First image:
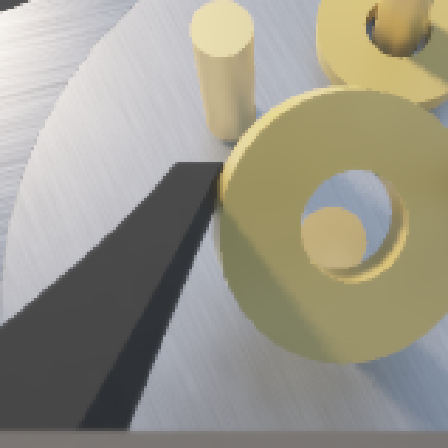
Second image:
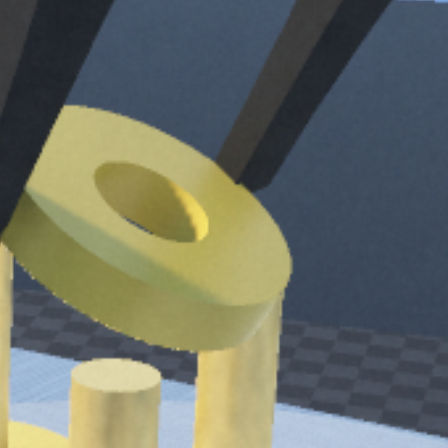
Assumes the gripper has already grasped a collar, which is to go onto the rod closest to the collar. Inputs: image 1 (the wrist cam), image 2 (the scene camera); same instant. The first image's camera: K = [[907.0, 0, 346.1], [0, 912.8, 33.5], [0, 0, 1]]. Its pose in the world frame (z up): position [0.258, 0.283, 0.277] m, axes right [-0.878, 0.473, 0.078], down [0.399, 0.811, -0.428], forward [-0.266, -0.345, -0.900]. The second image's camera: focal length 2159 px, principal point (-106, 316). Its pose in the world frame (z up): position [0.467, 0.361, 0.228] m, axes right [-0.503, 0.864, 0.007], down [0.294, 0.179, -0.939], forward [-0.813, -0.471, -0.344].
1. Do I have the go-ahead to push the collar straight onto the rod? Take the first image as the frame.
No. Tilt the collar's tail end 12 deg to the left and 24 deg toward the top of the picture, pivoting on its leading end. Then push it straight on.
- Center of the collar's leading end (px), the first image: (341, 215)
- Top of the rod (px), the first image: (332, 240)
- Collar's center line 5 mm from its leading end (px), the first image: (350, 222)
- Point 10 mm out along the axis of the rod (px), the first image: (336, 226)
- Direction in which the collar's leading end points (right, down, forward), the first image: [-0.27, 0.00, 0.96]
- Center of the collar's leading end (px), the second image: (123, 248)
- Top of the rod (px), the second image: (116, 375)
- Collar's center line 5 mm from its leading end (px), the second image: (141, 217)
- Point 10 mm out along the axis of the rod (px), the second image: (119, 300)
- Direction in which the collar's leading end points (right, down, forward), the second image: [-0.39, 0.75, 0.54]
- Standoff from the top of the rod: 16.7 mm
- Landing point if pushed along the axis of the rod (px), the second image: (117, 374)
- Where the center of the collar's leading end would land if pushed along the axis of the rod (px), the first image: (333, 241)

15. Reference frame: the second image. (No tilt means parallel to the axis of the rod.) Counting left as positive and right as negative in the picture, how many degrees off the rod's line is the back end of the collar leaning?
-24°

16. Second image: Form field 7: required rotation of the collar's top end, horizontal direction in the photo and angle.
Left, 24°
